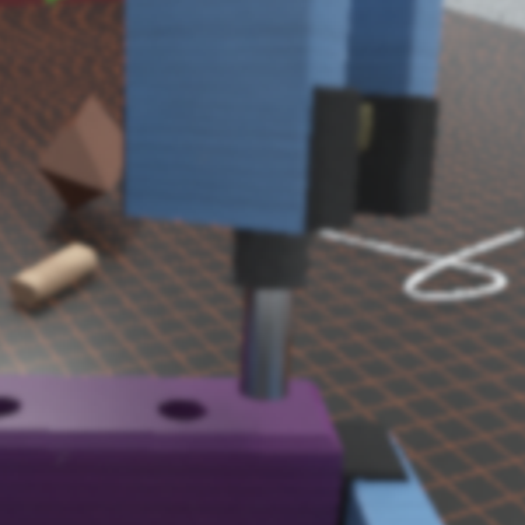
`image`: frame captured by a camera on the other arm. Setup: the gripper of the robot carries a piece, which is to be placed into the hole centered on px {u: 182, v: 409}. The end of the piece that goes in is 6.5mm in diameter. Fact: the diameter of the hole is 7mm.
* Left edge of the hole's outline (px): [157, 408]
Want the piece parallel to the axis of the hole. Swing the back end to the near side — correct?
Yes
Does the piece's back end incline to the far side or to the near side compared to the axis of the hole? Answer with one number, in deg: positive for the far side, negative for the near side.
9.2
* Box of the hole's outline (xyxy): [157, 398, 207, 420]
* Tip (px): [263, 394]
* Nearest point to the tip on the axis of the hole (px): [183, 374]
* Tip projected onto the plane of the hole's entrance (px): [260, 430]
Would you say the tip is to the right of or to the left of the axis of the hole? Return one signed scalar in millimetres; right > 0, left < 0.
10.7
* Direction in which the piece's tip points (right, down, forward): [-0.03, 0.98, 0.20]
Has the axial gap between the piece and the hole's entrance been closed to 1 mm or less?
No
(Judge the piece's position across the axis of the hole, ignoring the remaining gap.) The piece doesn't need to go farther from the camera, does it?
Yes, it does.
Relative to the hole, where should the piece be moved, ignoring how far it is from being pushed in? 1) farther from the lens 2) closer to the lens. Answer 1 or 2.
1
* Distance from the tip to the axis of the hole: 11.8 mm
